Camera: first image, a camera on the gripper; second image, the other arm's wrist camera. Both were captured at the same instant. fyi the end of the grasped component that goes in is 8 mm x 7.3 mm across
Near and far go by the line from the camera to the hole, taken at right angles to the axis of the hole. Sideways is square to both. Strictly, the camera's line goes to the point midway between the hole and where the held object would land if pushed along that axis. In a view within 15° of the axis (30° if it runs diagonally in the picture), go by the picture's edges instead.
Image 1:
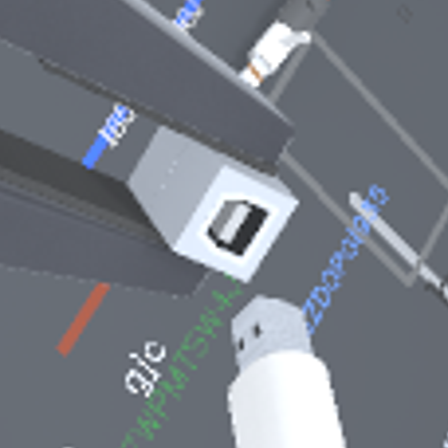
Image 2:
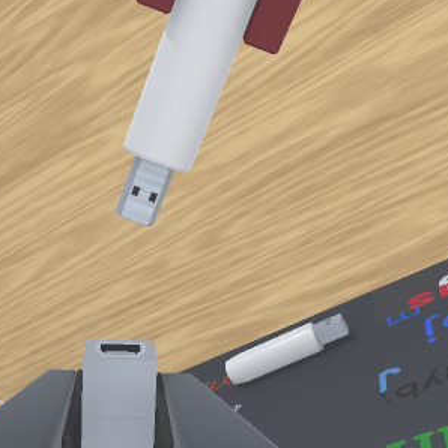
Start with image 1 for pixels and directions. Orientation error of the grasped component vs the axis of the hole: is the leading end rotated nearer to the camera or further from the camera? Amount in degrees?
nearer, 6°
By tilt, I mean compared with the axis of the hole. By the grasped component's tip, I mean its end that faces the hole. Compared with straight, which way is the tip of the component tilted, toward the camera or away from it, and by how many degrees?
Toward the camera, 6°
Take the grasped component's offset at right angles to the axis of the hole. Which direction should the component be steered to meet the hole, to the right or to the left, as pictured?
It should be steered to the right.
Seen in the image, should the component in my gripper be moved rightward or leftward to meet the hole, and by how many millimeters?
Rightward, 5 mm
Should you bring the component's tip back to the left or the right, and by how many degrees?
The left, 18°
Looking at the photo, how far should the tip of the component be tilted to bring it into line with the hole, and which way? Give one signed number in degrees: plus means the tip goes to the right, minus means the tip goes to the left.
-18°
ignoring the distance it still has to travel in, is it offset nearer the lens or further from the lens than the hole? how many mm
nearer the lens, 5 mm
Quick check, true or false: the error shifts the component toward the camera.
True
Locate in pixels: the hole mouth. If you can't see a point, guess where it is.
(235, 225)
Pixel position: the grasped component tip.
(264, 317)
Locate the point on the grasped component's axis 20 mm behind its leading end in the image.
(286, 430)
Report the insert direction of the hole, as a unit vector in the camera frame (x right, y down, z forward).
[-0.41, -0.56, 0.72]
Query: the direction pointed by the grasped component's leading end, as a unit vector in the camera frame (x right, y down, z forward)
[-0.19, -0.77, 0.61]
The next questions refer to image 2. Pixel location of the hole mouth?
(120, 349)
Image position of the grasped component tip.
(134, 218)
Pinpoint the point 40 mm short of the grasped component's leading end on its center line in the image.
(210, 13)
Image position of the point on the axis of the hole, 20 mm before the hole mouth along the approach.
(123, 259)
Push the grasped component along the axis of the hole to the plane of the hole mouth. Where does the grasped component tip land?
(129, 359)
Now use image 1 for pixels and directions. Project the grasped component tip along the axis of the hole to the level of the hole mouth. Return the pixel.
(193, 220)
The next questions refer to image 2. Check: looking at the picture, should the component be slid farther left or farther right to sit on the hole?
Farther left
